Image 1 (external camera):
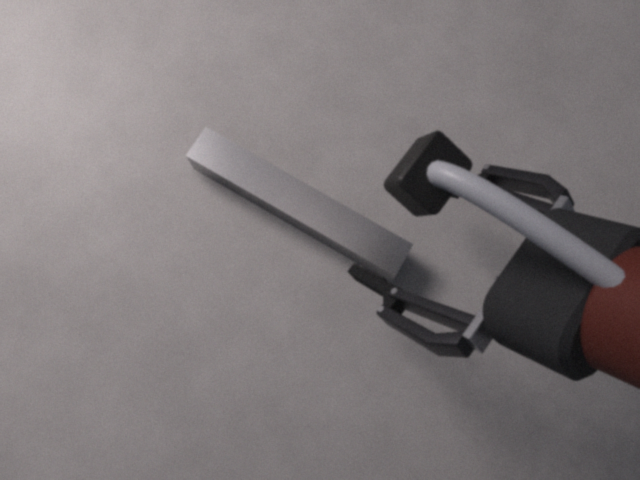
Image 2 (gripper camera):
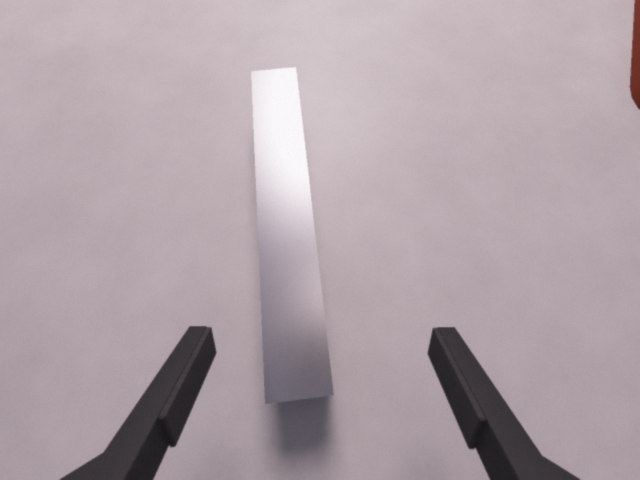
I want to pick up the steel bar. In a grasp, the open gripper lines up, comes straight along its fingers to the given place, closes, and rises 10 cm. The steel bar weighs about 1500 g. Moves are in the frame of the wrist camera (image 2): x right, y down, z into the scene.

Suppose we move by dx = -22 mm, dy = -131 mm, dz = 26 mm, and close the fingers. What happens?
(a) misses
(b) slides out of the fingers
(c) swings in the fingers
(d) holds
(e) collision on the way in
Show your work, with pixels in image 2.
Open fingertips: [188, 45] and [361, 45]
Their height above the table: 77 mm
Way in: clear.
Between the pads: nothing. They close 57 mm to the side of it.
Answer: a

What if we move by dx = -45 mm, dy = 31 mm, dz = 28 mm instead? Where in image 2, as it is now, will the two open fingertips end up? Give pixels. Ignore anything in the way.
[142, 384] and [313, 385]

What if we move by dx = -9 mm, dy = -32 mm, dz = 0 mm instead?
[191, 255] and [405, 256]

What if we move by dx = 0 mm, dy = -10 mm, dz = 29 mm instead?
[236, 297] and [406, 298]
